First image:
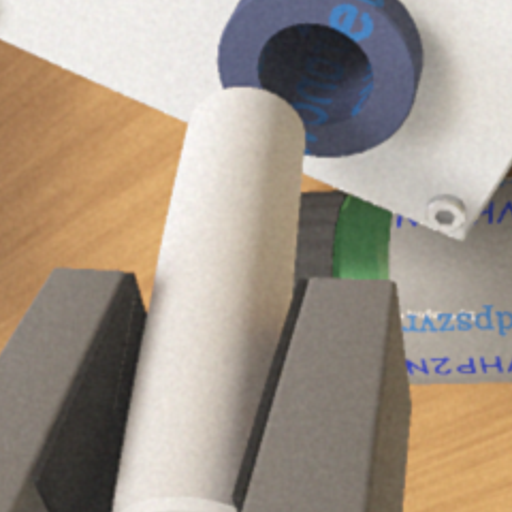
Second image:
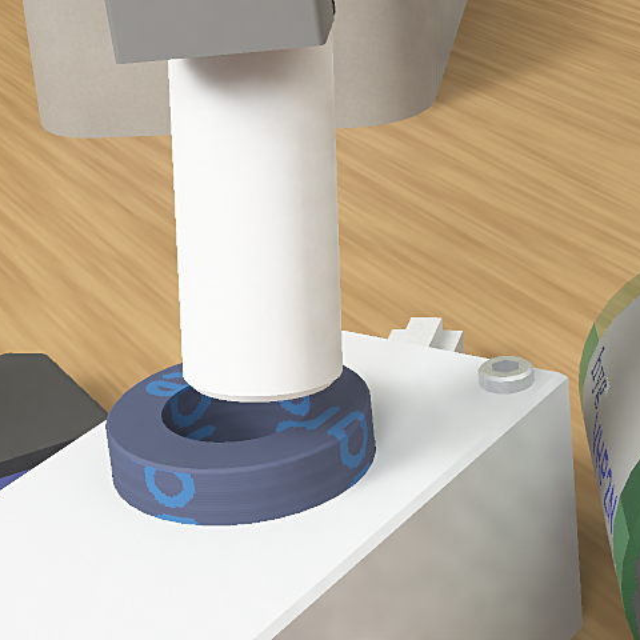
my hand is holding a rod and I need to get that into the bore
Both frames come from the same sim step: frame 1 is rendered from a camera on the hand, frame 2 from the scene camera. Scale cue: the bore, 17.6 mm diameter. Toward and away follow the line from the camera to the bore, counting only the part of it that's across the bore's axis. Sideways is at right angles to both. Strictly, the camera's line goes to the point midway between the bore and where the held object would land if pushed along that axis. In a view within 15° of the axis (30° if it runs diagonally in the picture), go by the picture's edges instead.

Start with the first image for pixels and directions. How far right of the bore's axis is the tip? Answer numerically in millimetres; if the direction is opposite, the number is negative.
-5.9
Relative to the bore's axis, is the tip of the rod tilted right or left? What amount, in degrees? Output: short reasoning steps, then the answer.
Tip at [247, 132]
50 mm back along its center line: [208, 401]
If it were straight, that would be at [141, 387]
The difference has a component of 67.8 px right
At about 8.89 px/mm, that's 67.8 / 8.89 = 7.6 mm
Its back end leans asin(7.6 / 50) = 9° that way, so its tip points left
Final answer: left, 9°
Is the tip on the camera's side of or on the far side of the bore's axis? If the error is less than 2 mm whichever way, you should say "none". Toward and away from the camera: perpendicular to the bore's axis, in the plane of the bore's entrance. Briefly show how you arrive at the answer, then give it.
The first image: tip at [247, 132], bore at [315, 75]
The second image: tip at [263, 379], bore at [237, 405]
Let g be the gap along the axis, d the offset away from the first image's camera, and s the offset to the right in the first image
s ≈ -5.9 mm
In the first image it looks 11.3 mm out along the axis: 0.56 g + 0.83 d + 0.03 s = 11.3
In the second image it looks 2.4 mm out along the axis: 0.9 g - 0.27 d + 0.35 s = 2.4
Solving: g = 7.6 mm, d = 8.7 mm
Final answer: far side
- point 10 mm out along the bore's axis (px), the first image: [300, 112]
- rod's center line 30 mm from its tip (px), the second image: [252, 106]
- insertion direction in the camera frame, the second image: [0.09, 0.94, 0.33]
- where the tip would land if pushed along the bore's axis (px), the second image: [270, 442]
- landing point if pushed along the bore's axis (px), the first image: [259, 103]
